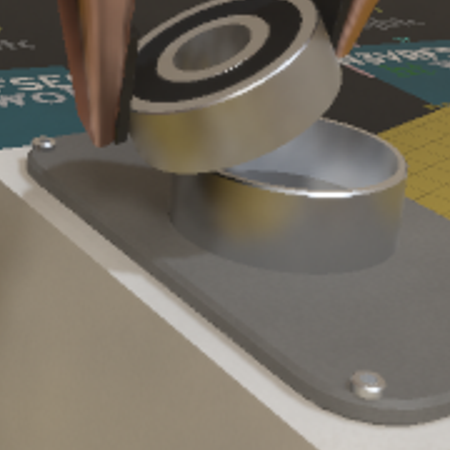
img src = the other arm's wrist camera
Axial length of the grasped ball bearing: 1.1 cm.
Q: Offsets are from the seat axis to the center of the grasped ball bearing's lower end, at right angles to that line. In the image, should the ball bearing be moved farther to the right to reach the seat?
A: Yes
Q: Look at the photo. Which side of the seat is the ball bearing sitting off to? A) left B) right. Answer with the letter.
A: A
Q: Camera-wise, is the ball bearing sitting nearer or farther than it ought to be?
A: nearer
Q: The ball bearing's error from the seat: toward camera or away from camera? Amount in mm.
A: Toward camera, 7 mm.
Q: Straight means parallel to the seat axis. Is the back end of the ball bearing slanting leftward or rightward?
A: It slants leftward.
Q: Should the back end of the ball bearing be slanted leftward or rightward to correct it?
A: It should be slanted rightward.
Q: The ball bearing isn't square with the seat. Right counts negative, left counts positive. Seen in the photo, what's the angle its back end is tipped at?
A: 25°
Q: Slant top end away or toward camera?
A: away
